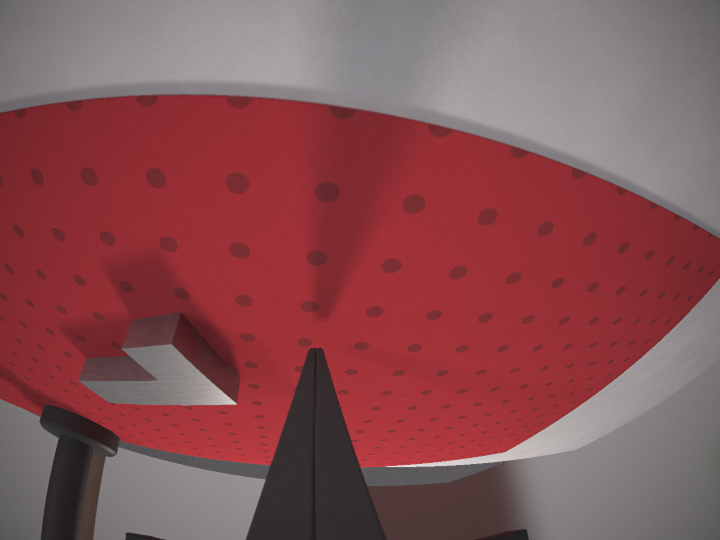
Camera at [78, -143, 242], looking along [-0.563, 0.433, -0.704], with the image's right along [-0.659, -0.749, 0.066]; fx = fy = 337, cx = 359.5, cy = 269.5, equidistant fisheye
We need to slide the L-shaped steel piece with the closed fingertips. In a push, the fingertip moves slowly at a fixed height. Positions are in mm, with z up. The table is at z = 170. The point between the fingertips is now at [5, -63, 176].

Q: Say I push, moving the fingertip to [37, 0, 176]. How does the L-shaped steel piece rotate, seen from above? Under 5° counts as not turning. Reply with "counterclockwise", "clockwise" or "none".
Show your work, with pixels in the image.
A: The push goes from [316, 351] to [173, 371].
In the image, it goes mostly left.
The center of mass is at [154, 375].
The push's line passes through the center of mass.
Pushing left, through the center of mass, slides it with almost no turn.
Answer: none
